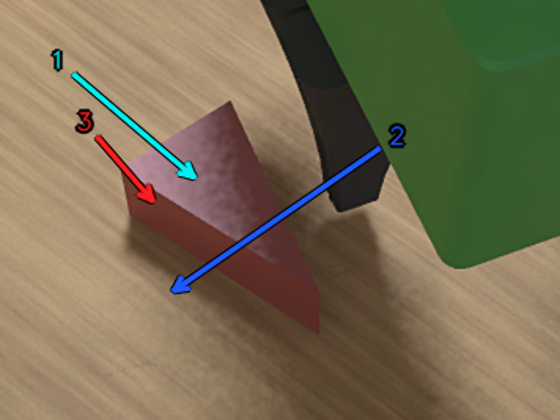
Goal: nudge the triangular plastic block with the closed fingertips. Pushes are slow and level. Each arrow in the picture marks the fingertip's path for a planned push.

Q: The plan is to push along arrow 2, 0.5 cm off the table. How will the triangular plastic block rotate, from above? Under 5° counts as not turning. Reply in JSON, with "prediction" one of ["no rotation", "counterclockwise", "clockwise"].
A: {"prediction": "clockwise"}

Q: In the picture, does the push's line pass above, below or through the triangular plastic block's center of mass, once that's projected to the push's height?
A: Below it

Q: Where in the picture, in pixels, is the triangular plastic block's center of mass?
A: (224, 208)

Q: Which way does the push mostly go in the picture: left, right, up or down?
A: left

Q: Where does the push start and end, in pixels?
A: From (378, 149) to (174, 290)
